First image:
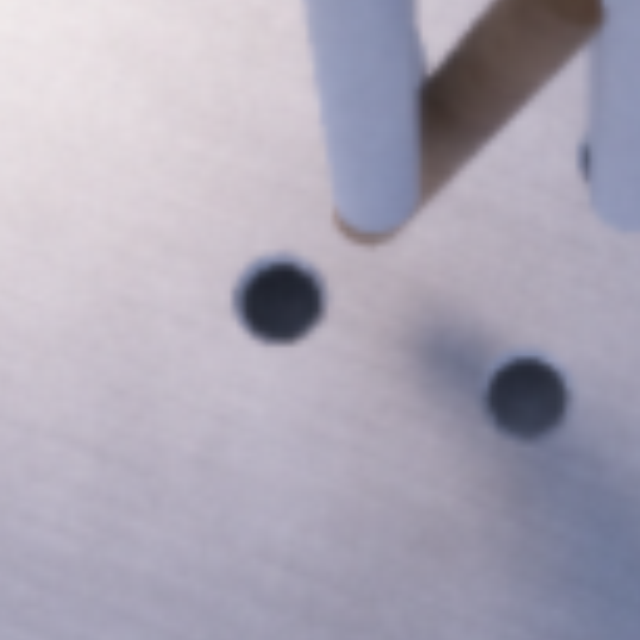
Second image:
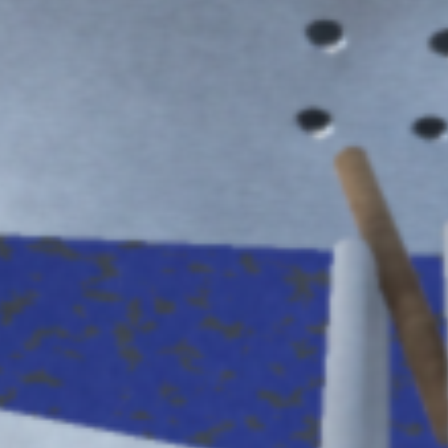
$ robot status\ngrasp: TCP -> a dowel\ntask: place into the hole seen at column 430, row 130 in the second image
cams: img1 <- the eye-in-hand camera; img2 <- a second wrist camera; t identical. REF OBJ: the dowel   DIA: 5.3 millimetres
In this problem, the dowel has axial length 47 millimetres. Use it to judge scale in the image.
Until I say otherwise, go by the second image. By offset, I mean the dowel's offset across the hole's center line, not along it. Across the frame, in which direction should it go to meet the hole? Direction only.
right
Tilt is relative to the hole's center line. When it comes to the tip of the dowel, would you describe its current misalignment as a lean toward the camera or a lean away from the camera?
Away
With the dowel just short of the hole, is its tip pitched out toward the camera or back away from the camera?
Back away from the camera
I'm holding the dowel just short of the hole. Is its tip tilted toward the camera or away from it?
Away from the camera.
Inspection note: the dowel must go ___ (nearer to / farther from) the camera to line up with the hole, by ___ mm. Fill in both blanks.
Farther from, 7.9 mm
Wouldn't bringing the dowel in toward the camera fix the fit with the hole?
No
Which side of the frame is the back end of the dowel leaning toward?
Right
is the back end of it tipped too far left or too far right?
right
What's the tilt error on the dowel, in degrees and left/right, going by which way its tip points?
16° left
